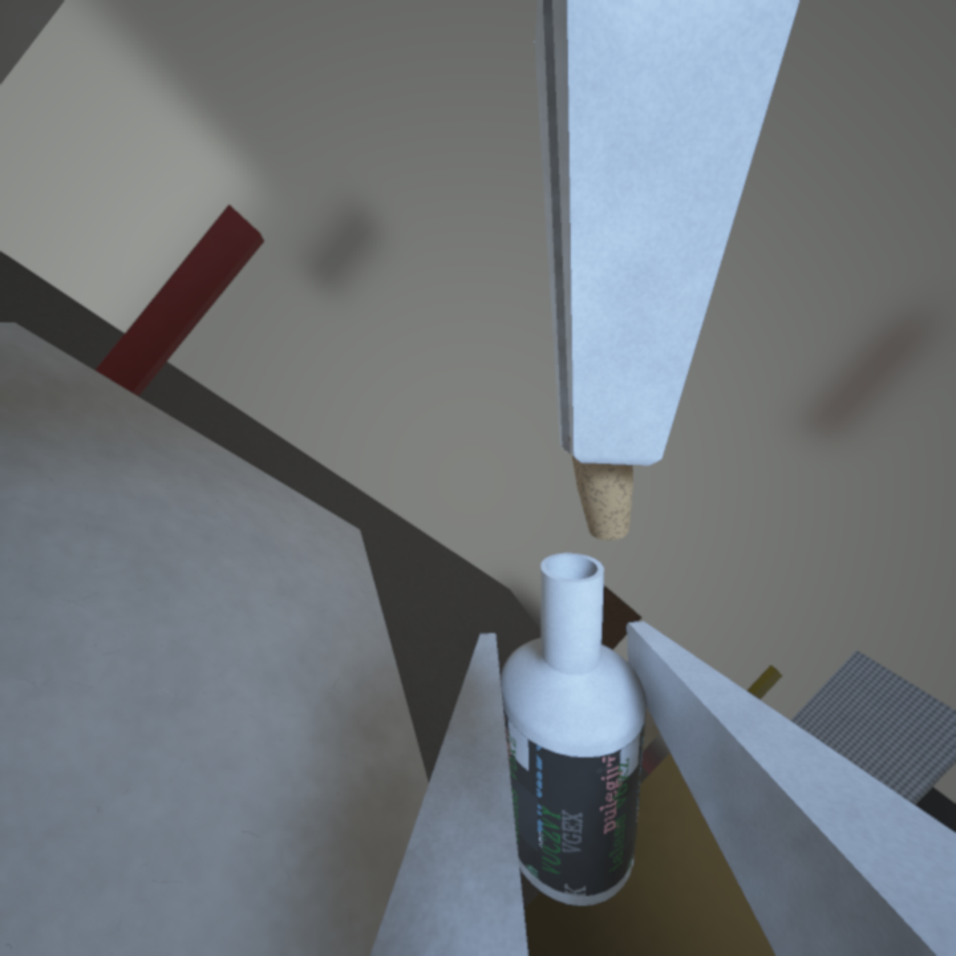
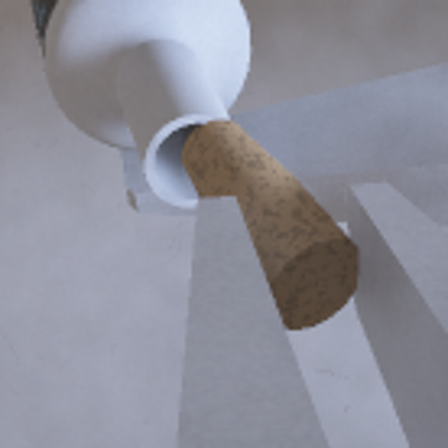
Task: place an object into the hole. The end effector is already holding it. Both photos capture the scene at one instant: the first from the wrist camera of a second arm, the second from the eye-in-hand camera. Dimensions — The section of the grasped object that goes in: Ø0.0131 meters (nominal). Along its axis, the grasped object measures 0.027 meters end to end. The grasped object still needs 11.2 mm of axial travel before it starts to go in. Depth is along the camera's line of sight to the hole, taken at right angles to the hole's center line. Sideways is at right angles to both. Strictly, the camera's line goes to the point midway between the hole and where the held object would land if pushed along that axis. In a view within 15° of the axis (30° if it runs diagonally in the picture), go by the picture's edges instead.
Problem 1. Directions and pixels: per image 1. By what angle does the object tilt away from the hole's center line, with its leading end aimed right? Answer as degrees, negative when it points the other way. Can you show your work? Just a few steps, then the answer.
Leading end at [608, 528]
10 mm back along its center line: [605, 496]
If it were straight, that would be at [610, 491]
The difference has a component of 4.8 px left
At about 4.19 px/mm, that's 4.8 / 4.19 = 1.1 mm
Its back end leans asin(1.1 / 10) = 6° that way, so its leading end points right
So: 6
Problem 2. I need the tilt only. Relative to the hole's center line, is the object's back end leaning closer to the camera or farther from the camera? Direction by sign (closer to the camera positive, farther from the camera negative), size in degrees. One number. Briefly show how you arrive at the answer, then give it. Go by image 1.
If it were straight, the object would be seen about 68° from end-on
It's seen about 53° from end-on
Its back end leans 68 - 53 = 15° closer to the camera, so its leading end points farther from the camera
So: 15
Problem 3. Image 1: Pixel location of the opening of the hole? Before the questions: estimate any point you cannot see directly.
[571, 566]
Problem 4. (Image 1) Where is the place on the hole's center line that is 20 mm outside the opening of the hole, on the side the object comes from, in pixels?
[572, 496]
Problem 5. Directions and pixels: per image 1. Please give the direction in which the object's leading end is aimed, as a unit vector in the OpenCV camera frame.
[0.23, 0.86, 0.46]
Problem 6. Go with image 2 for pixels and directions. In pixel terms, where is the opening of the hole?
[195, 161]
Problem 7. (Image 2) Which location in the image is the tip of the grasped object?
[212, 147]
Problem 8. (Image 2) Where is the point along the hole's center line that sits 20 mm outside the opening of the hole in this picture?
[229, 239]
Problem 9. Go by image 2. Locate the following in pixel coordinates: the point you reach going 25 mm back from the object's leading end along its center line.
[306, 272]
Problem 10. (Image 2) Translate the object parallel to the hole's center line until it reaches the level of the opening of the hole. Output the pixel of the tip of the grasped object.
[194, 109]
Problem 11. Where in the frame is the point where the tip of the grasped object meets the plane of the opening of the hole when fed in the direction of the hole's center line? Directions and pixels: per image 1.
[607, 567]
